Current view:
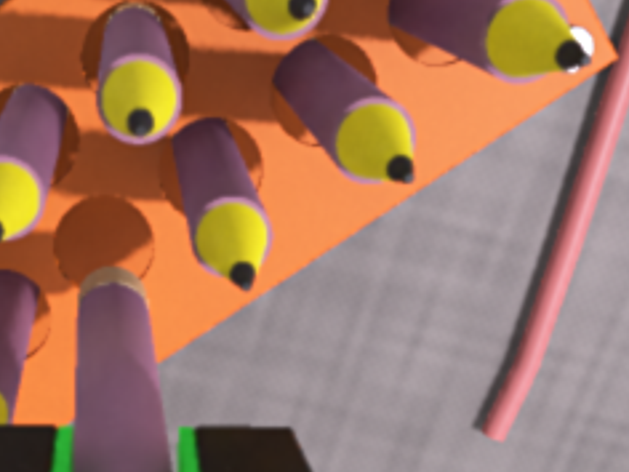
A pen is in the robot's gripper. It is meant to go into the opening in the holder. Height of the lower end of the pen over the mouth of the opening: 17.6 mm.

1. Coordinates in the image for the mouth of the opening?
[103, 246]

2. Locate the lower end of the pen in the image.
[112, 298]

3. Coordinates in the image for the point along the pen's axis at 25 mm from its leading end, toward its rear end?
[115, 355]

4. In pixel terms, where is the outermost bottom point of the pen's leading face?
[111, 325]

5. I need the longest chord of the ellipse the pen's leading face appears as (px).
56

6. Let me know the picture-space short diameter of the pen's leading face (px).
54

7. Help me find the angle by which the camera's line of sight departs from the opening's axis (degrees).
14

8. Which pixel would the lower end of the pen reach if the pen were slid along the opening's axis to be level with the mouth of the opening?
[112, 266]

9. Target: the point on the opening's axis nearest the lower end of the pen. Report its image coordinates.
[101, 277]

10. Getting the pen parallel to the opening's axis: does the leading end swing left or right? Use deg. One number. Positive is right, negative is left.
1

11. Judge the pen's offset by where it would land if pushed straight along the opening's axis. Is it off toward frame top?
No

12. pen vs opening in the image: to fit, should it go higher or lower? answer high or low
high
